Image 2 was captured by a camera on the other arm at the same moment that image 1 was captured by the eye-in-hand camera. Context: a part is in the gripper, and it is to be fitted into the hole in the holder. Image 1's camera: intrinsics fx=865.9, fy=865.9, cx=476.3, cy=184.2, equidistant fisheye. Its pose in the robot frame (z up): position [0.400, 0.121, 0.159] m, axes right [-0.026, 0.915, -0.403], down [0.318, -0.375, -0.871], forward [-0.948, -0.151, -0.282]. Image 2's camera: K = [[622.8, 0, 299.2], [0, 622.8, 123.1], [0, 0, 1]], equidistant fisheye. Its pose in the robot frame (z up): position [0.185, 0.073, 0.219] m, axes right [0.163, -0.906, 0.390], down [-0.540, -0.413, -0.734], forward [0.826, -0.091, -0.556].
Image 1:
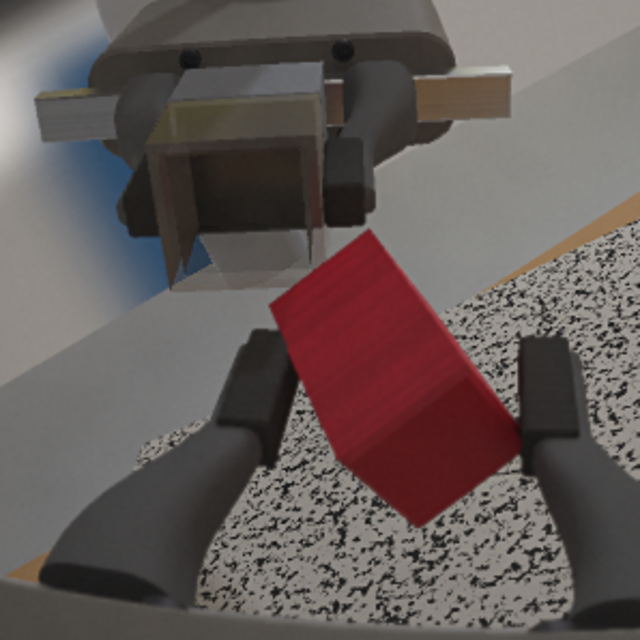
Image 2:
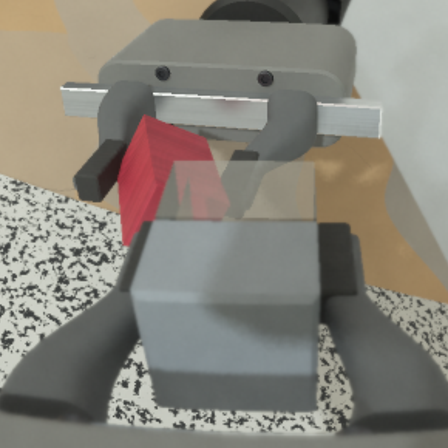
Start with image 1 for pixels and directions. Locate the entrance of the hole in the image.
(238, 217)

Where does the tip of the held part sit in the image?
(350, 302)

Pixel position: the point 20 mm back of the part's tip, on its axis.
(395, 378)

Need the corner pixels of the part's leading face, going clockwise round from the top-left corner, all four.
(275, 301), (365, 232), (421, 303), (337, 367)

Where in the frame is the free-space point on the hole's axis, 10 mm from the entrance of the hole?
(231, 248)

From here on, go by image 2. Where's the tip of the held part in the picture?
(176, 227)

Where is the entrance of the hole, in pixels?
(246, 218)

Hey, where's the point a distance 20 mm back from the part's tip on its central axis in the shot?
(167, 183)

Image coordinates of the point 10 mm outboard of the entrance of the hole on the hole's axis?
(250, 192)

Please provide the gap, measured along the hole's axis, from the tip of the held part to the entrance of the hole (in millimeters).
11

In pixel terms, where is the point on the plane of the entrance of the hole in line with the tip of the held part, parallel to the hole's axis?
(168, 256)

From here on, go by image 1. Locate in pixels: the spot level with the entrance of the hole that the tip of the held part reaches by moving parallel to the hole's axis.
(349, 267)

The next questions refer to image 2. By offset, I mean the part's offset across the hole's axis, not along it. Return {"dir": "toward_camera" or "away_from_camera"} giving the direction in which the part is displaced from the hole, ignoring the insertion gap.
{"dir": "away_from_camera"}

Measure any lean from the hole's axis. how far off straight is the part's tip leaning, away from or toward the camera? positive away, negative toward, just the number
-4.6°

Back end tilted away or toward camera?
away

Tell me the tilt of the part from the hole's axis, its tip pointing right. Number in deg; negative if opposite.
16.1

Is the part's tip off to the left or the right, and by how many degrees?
The right, 16.1°

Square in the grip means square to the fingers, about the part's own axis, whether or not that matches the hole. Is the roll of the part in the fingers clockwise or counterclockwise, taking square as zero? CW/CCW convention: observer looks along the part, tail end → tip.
Counterclockwise

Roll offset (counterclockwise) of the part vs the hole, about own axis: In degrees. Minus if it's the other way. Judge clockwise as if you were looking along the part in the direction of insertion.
30.2

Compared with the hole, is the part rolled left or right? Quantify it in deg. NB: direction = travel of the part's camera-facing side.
30.2° right

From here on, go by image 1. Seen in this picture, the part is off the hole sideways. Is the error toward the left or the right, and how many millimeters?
Toward the right, 19 mm

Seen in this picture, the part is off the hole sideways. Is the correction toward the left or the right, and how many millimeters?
Toward the left, 19 mm
